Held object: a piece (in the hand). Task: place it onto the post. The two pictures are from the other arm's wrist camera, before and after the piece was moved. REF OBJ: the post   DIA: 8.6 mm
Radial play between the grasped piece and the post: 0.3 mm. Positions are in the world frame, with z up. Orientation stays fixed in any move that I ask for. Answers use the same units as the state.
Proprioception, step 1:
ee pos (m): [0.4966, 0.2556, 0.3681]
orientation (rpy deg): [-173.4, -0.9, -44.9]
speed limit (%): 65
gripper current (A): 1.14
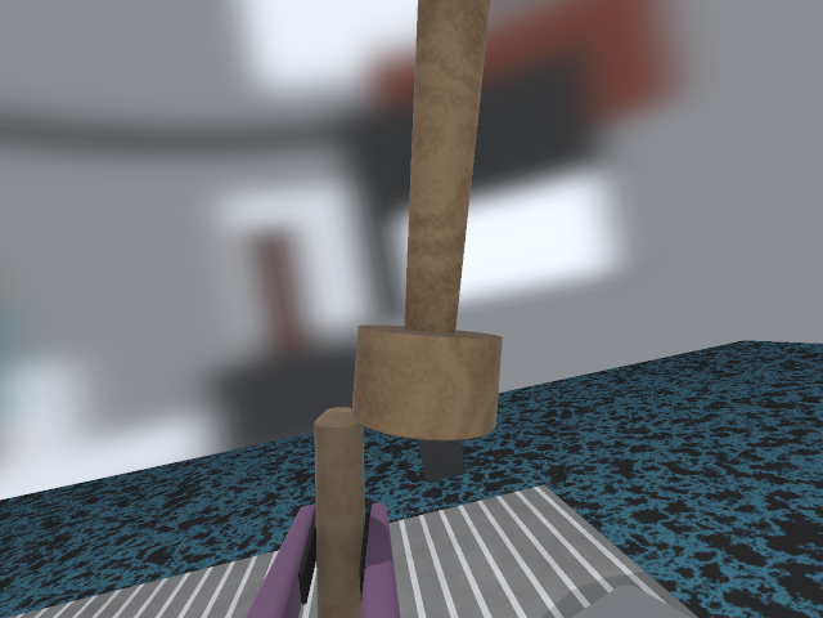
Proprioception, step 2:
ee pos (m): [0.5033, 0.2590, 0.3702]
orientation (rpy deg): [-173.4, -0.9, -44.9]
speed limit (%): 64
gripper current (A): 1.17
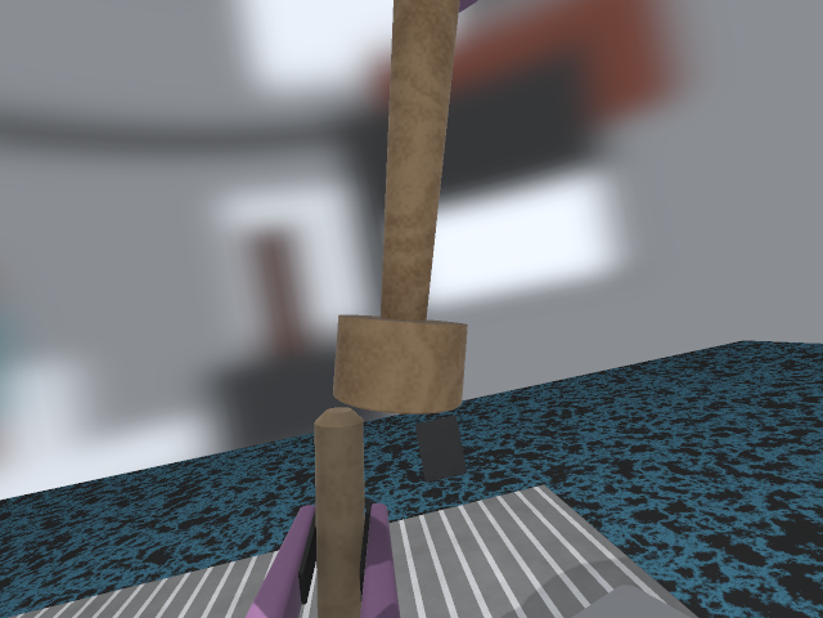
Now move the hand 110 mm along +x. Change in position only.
[0.1100, 0.0000, 0.0000]
